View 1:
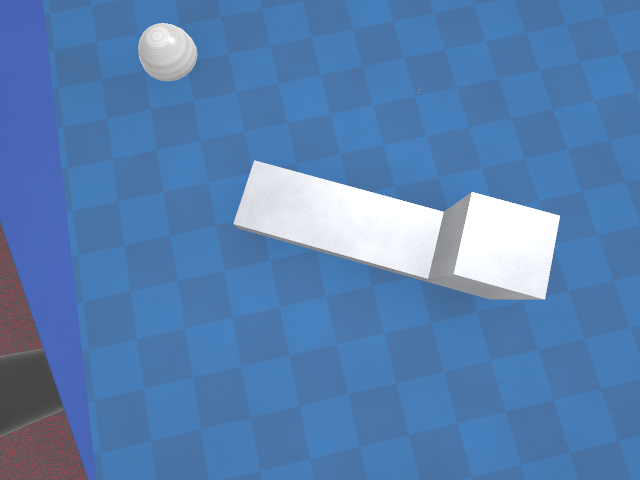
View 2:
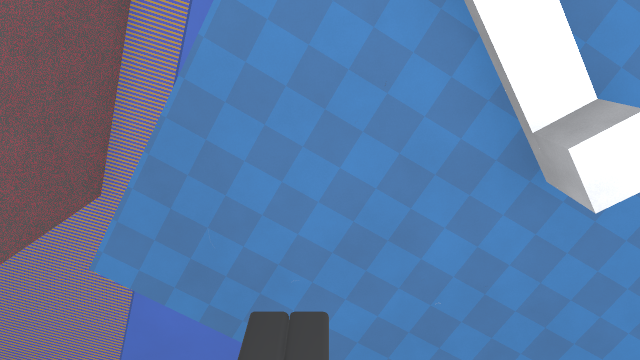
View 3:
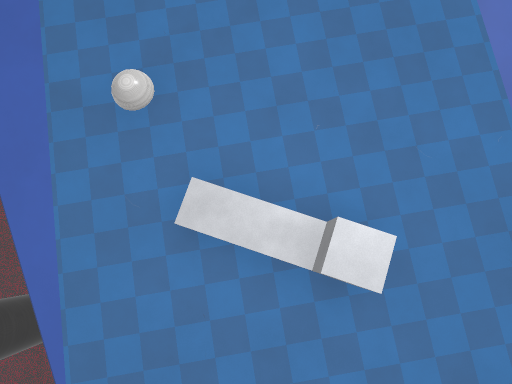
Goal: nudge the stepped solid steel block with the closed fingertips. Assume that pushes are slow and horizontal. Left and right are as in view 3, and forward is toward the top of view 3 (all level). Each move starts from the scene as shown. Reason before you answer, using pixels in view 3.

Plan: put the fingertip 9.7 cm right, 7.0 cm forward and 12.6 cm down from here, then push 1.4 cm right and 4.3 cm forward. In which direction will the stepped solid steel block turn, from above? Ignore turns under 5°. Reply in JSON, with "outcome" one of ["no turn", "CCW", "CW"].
Center of mass: (305, 240)
Path: (336, 314) to (354, 249)
Looking along the push, its line passes 3.1 cm right of the center of mass.
Pushing on the right turns it counterclockwise.
Answer: {"outcome": "CCW"}

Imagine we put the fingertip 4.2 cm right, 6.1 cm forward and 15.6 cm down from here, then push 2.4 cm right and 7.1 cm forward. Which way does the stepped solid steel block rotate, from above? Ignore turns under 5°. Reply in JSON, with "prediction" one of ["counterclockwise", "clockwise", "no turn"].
Center of mass: (305, 240)
Path: (254, 320) to (285, 224)
Looking along the push, its line passes 1.7 cm left of the center of mass.
Pushing on the left turns it clockwise.
Answer: {"prediction": "clockwise"}

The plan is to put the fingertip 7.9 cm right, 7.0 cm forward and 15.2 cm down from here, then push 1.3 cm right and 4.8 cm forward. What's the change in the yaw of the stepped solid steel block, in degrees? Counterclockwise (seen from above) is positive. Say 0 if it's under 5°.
Center of mass: (305, 240)
Path: (304, 308) to (319, 242)
Looking along the push, its line passes 1.1 cm right of the center of mass.
Pushing on the right turns it counterclockwise.
Answer: 27

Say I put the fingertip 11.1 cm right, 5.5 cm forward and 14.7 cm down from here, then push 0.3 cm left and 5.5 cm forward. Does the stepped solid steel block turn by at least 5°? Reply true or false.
Center of mass: (305, 240)
Path: (350, 331) to (343, 253)
Looking along the push, its line passes 2.7 cm right of the center of mass.
Pushing on the right turns it counterclockwise.
Answer: true
